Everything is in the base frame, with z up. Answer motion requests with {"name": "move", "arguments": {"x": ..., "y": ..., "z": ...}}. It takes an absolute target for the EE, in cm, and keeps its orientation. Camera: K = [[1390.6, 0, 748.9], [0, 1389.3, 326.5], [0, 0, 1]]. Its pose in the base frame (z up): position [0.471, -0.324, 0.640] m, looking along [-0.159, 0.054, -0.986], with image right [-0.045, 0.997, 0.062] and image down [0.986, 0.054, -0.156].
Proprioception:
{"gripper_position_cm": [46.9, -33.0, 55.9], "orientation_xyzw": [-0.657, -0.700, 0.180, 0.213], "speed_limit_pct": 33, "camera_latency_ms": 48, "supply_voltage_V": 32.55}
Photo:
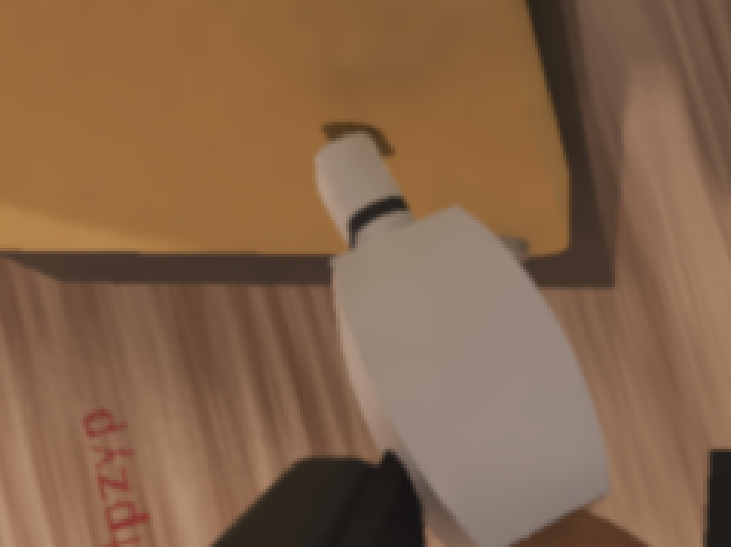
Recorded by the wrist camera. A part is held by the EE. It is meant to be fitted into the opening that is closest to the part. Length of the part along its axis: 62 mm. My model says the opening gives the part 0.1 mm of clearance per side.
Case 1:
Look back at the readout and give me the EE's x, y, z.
[46.9, -33.0, 55.9]
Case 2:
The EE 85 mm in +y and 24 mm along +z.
{"name": "move", "arguments": {"x": 46.9, "y": -24.5, "z": 58.3}}
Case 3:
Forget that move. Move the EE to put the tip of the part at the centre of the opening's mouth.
{"name": "move", "arguments": {"x": 46.6, "y": -33.1, "z": 55.2}}
